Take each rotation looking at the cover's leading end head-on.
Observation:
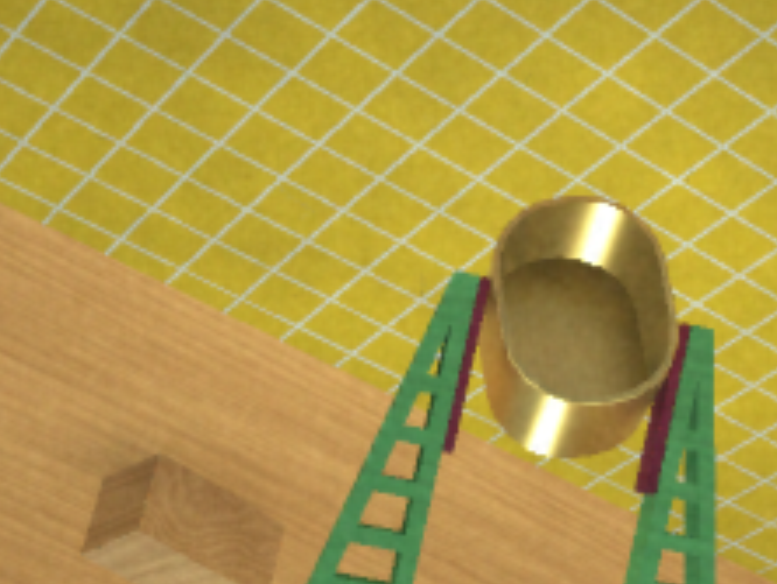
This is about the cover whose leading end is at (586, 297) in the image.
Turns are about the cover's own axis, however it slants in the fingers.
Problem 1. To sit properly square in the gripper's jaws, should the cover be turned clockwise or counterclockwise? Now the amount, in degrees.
18° clockwise
